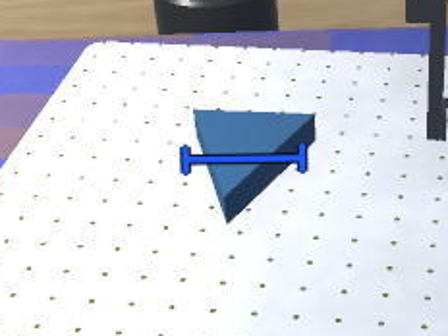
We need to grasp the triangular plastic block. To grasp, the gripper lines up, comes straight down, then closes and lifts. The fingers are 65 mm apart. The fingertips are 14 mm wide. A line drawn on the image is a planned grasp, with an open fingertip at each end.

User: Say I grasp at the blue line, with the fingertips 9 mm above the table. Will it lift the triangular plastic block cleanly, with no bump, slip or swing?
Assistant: Yes.
